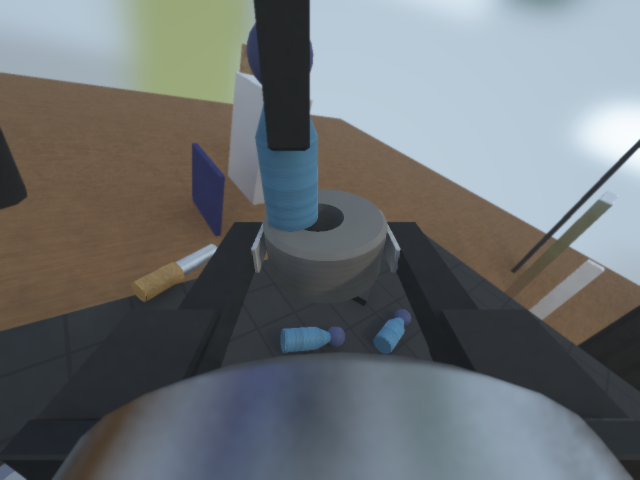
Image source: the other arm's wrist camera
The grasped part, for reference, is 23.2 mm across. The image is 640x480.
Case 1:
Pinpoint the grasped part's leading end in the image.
(292, 217)

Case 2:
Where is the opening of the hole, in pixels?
(318, 216)

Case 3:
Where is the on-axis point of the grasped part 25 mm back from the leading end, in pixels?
(288, 164)

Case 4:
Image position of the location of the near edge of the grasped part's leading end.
(292, 231)

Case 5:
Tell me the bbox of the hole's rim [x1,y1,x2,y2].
[291, 203, 344, 231]

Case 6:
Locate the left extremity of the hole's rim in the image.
(291, 217)

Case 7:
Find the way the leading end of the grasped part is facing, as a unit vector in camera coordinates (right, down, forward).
[0.00, 0.79, 0.61]

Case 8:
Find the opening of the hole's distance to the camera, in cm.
12.1 cm

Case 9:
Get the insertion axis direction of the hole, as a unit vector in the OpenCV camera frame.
[0.00, 0.79, 0.61]

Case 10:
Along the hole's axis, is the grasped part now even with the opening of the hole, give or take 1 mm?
Yes

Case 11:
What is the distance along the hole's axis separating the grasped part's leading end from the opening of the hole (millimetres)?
0.1 mm

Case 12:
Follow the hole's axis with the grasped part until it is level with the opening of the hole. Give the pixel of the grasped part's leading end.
(292, 217)

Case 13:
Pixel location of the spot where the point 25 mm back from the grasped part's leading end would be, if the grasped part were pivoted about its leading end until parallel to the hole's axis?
(288, 164)

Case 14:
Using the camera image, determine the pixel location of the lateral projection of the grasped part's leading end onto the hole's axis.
(318, 216)

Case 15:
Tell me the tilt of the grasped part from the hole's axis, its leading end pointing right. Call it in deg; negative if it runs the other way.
0

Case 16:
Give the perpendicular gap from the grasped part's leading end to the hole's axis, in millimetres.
11.6 mm
